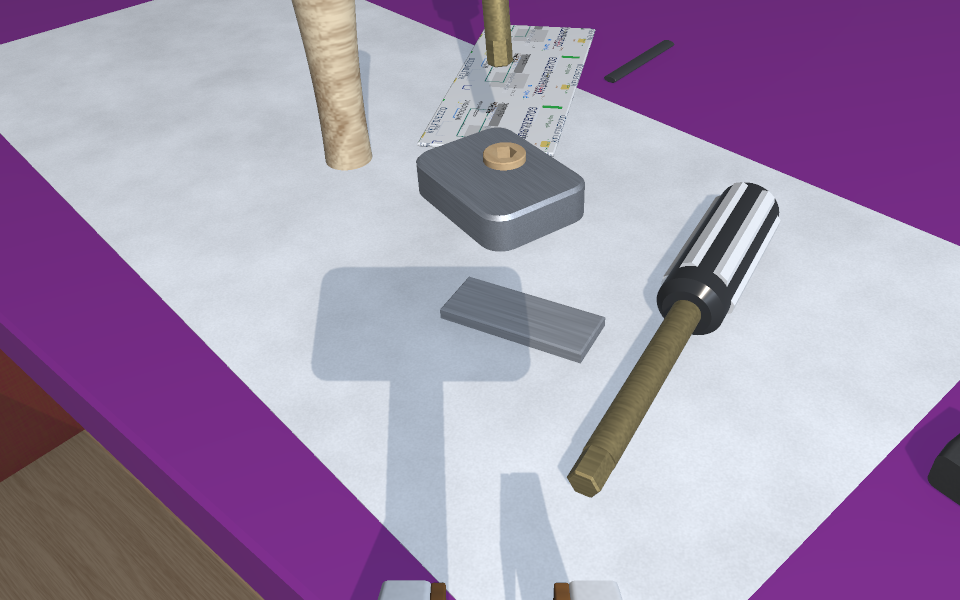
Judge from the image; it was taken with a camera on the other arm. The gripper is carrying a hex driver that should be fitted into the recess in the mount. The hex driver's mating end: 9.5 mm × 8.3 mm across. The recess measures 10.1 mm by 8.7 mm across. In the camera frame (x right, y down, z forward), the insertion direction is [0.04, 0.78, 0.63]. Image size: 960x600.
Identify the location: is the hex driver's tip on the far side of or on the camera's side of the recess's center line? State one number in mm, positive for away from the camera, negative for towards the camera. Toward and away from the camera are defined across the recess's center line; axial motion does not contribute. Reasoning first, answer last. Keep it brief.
Bottom at [500, 63], recess at [504, 152]
Gap along the axis ≈ 36.3 mm
Pushed straight in, it lands at [503, 150]
Its miss has a component of 1.9 px away from the camera
Scale that way ≈ 1.25 px/mm
Offset = 1.9 / 1.25 = 1.5 mm
Answer: 1.5
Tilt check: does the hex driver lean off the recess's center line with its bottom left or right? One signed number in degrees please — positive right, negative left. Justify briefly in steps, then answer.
Bottom at [500, 63]
10 mm back along its center line: [498, 36]
If it were straight, that would be at [499, 37]
The difference has a component of 1.3 px left
At about 2.75 px/mm, that's 1.3 / 2.75 = 0.5 mm
Its upper end leans asin(0.5 / 10) = 3° that way, so its bottom points right
Answer: 3
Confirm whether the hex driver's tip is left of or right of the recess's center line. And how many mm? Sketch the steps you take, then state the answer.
Bottom at [500, 63], recess at [504, 152]
Gap along the axis ≈ 36.3 mm
Pushed straight in, it lands at [503, 150]
Its miss has a component of 1.3 px left
Scale that way ≈ 2.52 px/mm
Offset = 1.3 / 2.52 = 0.5 mm
Answer: left, 0.5 mm
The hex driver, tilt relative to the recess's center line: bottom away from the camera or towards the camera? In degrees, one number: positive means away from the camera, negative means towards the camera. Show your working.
If it were straight, the hex driver would be seen about 66° from end-on
It's seen about 72° from end-on
Its upper end leans 72 - 66 = 6° away from the camera, so its bottom points towards the camera
Answer: -6
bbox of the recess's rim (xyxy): [492, 146, 516, 158]
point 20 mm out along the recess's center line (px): [502, 106]
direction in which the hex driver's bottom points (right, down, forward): [0.09, 0.83, 0.54]
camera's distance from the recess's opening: 34.4 cm
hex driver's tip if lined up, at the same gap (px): [501, 65]
